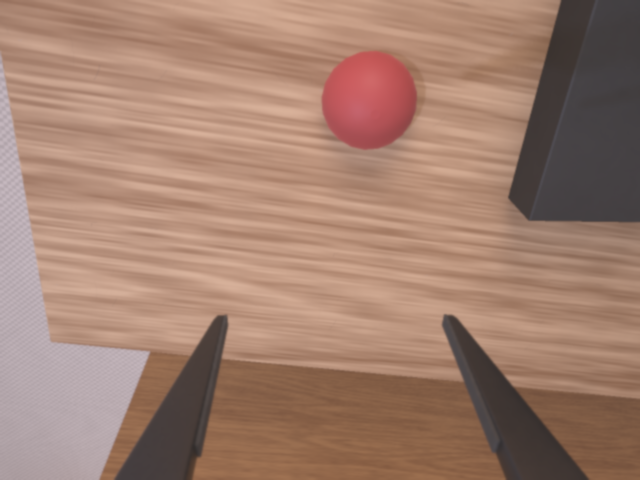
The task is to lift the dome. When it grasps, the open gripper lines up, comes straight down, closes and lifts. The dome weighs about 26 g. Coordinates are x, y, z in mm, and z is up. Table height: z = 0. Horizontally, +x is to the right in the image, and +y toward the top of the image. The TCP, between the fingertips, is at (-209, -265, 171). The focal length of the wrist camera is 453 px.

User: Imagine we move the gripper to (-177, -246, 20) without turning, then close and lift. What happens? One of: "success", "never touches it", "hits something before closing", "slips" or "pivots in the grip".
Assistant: slips

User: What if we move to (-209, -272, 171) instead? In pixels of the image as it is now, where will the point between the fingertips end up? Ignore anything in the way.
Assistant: (335, 337)

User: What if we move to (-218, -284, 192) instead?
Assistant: (303, 432)

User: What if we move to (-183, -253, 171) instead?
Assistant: (434, 283)

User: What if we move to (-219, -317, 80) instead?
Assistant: (302, 280)

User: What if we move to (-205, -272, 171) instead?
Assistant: (350, 337)

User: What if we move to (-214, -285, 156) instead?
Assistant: (316, 338)

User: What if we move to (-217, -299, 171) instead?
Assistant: (309, 404)

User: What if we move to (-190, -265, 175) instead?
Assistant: (407, 327)
